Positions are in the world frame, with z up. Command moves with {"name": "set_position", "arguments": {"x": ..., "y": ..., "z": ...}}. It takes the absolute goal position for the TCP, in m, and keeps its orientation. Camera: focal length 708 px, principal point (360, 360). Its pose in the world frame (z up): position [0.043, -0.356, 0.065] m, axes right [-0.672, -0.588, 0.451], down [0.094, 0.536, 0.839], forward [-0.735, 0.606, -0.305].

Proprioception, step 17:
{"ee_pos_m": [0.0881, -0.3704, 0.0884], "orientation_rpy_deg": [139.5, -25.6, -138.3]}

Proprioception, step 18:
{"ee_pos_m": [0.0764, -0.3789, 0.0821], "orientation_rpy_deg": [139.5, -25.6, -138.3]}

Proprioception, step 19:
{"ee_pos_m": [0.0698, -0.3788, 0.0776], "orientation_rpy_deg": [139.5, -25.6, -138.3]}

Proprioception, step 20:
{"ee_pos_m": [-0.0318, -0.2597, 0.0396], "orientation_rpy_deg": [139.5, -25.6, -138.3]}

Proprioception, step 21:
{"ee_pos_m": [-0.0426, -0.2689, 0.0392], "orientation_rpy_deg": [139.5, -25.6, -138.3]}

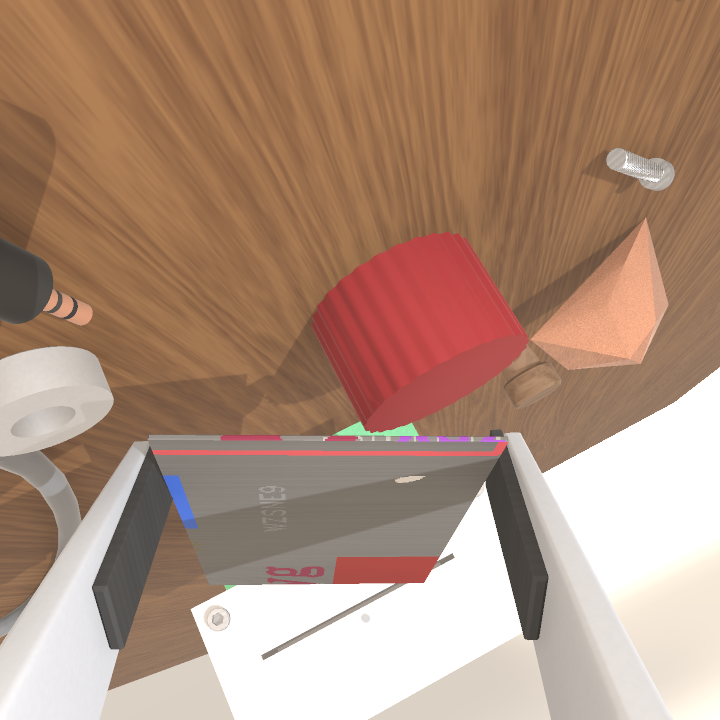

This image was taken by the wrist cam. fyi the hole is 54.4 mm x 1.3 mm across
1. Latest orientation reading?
[139.5, -25.6, -138.3]
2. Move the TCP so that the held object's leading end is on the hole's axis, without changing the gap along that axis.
{"name": "set_position", "arguments": {"x": -0.0478, "y": -0.2735, "z": 0.0488}}
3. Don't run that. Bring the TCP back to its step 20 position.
{"name": "set_position", "arguments": {"x": -0.0318, "y": -0.2597, "z": 0.0396}}
